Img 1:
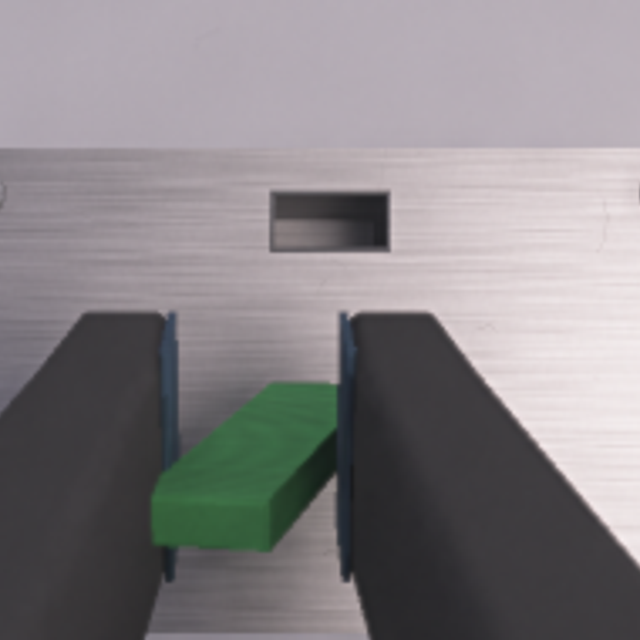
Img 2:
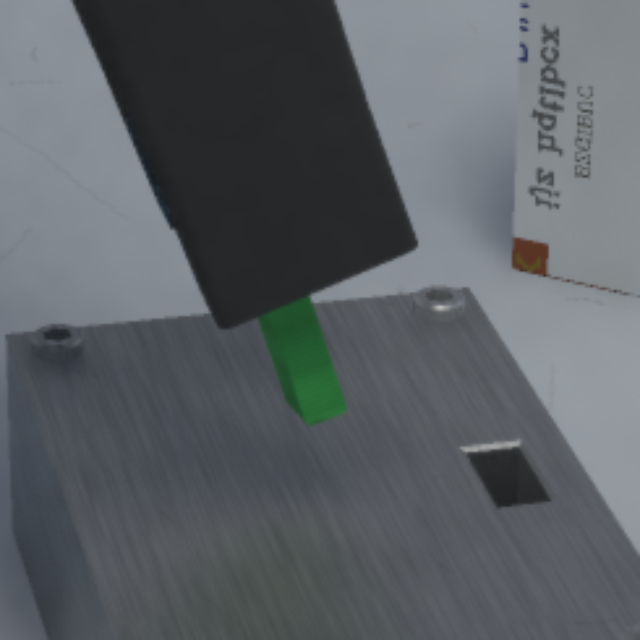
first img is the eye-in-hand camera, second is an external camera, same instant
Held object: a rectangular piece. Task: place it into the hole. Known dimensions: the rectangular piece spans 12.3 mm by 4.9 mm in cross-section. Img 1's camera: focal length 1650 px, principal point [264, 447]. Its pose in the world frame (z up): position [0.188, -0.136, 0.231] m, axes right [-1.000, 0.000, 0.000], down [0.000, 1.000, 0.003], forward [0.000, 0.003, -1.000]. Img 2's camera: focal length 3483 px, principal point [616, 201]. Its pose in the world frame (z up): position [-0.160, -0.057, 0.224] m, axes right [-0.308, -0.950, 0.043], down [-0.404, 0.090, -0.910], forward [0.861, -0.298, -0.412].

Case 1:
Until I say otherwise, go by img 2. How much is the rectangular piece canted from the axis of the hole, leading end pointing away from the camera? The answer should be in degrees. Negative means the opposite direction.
-12
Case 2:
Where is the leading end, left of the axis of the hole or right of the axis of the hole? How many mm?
left, 22 mm
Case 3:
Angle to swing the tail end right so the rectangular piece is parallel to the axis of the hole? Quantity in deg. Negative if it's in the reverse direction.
19
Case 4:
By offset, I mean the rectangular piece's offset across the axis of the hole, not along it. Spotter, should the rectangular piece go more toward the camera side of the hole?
No
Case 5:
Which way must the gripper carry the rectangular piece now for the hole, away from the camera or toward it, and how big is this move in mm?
Away from the camera, 5 mm.
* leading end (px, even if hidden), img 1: [325, 402]
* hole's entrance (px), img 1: [330, 221]
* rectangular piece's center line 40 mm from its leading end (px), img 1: [224, 502]
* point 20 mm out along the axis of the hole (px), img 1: [337, 197]
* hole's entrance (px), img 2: [508, 473]
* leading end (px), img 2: [317, 409]
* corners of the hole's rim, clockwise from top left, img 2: [465, 448], [518, 442], [553, 498], [498, 505]
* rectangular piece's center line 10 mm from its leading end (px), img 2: [290, 327]
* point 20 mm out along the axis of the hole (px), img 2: [514, 319]
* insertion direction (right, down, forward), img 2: [-0.04, 0.91, 0.41]
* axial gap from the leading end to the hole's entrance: 11 mm
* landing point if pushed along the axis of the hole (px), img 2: [317, 491]
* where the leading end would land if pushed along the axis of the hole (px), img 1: [321, 404]
